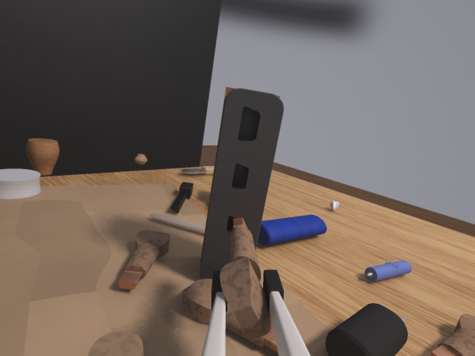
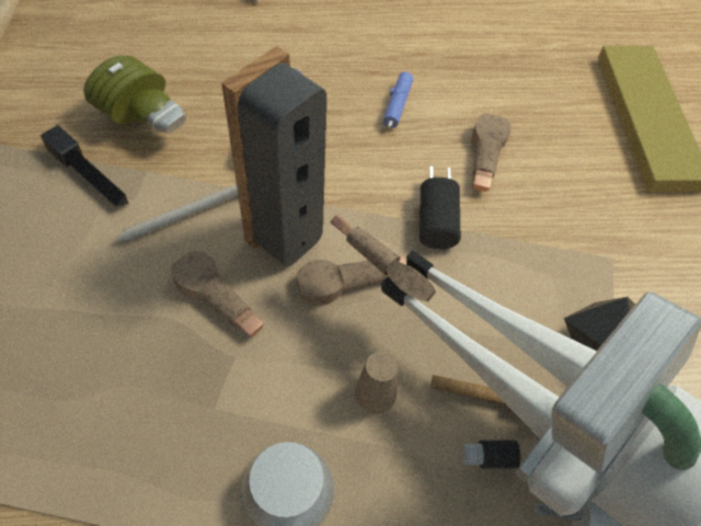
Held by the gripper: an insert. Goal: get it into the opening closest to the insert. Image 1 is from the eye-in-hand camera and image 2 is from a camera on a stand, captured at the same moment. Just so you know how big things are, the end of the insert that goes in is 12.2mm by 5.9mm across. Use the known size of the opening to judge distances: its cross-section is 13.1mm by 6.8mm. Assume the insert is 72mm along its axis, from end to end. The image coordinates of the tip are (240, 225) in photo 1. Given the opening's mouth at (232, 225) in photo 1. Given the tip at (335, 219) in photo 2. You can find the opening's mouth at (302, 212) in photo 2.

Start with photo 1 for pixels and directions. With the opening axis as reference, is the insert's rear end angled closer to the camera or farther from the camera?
Farther
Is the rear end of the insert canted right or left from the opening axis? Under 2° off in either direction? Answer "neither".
neither
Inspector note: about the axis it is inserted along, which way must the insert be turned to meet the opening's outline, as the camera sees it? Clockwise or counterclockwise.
clockwise
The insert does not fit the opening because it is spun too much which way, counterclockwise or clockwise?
counterclockwise
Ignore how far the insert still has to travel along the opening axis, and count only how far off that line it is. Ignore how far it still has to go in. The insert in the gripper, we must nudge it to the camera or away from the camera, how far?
Away from the camera, 10.1 mm.
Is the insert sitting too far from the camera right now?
No
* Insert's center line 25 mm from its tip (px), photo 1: (243, 249)
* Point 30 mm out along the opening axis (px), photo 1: (233, 246)
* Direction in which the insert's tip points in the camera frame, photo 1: [-0.03, -0.34, 0.94]
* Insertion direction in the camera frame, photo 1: [-0.04, -0.26, 0.97]
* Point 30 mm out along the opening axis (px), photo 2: (339, 240)
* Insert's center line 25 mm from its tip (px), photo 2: (367, 245)
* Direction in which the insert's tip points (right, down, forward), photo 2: [-0.75, -0.62, 0.24]
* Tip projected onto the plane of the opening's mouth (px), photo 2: (306, 198)
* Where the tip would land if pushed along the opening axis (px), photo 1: (239, 210)
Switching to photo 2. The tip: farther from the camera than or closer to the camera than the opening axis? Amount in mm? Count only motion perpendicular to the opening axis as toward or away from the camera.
8.3 mm closer
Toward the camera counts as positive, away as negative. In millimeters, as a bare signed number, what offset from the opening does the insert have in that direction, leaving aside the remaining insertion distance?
8.3
